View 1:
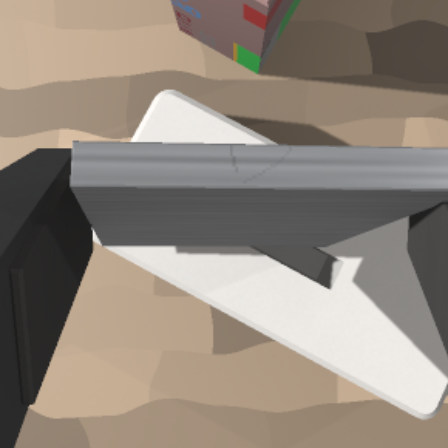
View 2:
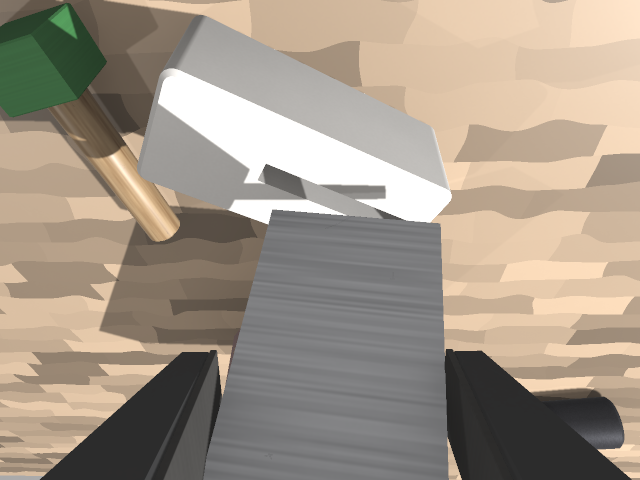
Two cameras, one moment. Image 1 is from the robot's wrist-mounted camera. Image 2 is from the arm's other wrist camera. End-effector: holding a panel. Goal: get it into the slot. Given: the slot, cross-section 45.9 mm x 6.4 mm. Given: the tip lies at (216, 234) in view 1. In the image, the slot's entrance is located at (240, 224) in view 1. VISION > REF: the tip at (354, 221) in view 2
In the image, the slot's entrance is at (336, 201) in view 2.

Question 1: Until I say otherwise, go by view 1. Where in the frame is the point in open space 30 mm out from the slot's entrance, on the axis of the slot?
(241, 225)

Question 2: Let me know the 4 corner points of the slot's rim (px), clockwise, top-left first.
(152, 160), (344, 262), (330, 290), (138, 186)

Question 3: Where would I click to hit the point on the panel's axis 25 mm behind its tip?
(229, 219)

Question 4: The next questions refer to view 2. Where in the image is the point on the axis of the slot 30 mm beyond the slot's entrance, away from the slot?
(336, 284)

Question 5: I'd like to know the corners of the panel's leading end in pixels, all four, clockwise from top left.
(272, 208), (440, 222), (437, 234), (274, 220)

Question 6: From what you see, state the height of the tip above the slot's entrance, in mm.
10.1

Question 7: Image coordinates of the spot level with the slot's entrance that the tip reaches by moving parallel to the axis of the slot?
(353, 196)

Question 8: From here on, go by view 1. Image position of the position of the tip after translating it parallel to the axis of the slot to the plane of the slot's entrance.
(217, 233)

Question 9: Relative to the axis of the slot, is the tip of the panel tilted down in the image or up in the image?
down

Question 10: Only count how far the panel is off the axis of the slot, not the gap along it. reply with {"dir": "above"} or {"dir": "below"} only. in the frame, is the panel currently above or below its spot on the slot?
{"dir": "below"}

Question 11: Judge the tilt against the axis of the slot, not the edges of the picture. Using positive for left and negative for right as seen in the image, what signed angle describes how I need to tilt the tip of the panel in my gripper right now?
-6°

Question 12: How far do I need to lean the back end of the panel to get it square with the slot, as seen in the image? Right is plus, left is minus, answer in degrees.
-6°

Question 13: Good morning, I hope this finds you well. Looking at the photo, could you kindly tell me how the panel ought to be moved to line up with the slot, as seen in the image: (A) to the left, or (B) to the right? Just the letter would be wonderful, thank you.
B

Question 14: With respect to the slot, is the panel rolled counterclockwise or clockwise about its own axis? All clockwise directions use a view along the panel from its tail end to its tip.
counterclockwise

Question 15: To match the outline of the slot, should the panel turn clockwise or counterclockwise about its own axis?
clockwise

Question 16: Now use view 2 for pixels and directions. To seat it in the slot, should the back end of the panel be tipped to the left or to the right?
right

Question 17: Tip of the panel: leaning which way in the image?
Right

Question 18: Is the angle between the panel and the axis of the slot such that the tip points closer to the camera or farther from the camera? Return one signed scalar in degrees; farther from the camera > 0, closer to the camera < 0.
-6

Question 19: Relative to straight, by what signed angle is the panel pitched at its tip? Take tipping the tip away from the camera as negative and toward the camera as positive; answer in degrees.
+6°
